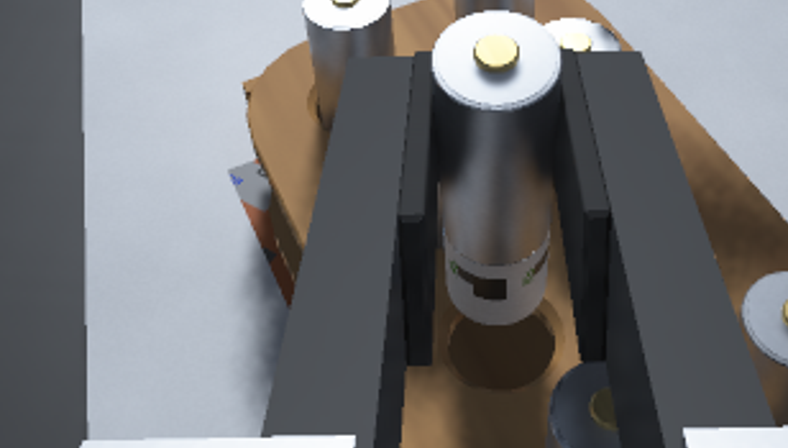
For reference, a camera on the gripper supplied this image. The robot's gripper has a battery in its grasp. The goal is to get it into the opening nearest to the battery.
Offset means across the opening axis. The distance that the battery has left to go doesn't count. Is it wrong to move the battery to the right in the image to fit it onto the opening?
No
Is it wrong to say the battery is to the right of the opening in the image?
Yes
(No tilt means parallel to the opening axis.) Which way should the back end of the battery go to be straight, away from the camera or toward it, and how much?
Away from the camera, 6 degrees.
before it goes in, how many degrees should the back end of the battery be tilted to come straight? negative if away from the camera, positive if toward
-6°
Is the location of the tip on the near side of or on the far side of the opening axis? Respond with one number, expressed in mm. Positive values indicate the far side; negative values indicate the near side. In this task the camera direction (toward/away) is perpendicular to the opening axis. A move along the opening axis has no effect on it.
4.6
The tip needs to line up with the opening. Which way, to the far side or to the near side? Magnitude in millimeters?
near side, 4.6 mm
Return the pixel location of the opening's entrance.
(501, 336)
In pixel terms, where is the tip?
(496, 281)
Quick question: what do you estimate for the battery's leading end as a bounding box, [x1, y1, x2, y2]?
[446, 237, 546, 326]
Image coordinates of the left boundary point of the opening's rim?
(446, 336)
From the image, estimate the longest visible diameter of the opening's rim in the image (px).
109 px
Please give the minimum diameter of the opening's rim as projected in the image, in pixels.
95 px
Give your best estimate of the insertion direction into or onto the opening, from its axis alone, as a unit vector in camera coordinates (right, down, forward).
[0.02, 0.71, 0.71]
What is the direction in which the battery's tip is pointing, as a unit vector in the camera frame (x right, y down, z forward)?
[0.02, 0.63, 0.78]
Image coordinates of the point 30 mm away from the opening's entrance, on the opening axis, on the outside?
(501, 207)
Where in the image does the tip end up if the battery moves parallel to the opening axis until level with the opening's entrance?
(496, 309)
